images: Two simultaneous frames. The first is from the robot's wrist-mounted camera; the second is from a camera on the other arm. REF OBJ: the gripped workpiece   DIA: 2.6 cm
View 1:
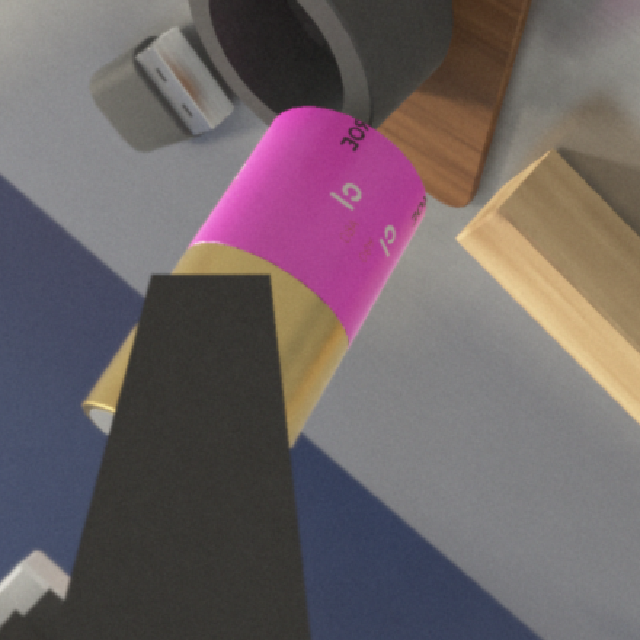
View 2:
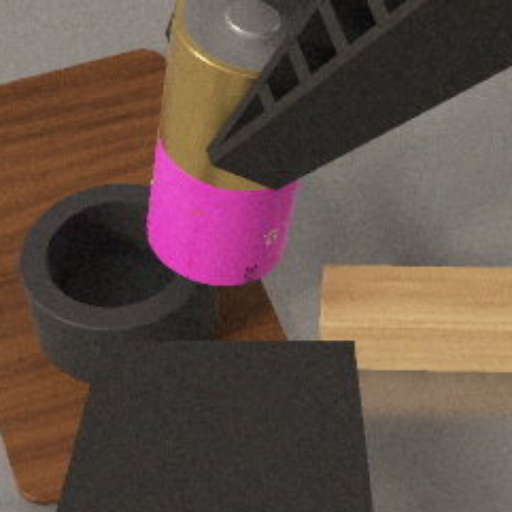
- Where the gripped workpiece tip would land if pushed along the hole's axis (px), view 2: (218, 254)

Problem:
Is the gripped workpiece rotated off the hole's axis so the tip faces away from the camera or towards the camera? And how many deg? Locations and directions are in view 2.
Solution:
1 deg towards
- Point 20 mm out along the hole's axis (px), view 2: (100, 180)

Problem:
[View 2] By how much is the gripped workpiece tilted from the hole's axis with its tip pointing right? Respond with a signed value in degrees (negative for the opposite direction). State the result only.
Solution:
-12
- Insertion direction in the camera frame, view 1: [0.66, -0.71, 0.26]

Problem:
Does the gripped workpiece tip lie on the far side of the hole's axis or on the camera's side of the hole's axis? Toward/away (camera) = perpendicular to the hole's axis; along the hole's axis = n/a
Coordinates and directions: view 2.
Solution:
Camera's side

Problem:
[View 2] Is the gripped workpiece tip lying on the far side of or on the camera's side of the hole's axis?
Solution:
Camera's side
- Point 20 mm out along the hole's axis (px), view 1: (181, 139)
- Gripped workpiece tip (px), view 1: (346, 173)
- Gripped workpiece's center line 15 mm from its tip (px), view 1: (297, 251)
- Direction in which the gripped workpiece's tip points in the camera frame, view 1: [0.49, -0.82, 0.30]
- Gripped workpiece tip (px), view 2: (215, 235)
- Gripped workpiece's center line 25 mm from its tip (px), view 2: (232, 136)
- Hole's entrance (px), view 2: (114, 253)

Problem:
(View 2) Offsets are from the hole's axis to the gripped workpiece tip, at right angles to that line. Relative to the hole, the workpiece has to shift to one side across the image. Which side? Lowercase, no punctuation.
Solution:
left

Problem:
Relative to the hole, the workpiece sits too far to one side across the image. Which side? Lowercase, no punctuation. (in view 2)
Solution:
right
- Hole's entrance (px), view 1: (274, 54)
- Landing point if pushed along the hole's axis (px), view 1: (370, 149)
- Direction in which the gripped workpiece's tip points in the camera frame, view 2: [-0.19, 0.55, 0.81]

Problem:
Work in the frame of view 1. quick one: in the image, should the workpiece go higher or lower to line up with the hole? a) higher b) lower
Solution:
a

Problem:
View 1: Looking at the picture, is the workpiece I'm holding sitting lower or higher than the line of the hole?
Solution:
lower

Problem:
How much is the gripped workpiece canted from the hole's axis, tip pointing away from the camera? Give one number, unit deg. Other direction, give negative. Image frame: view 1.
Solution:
+5

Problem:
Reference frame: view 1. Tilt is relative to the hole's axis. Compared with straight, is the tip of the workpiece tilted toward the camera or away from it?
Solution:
The tip is tilted 5° away from the camera.
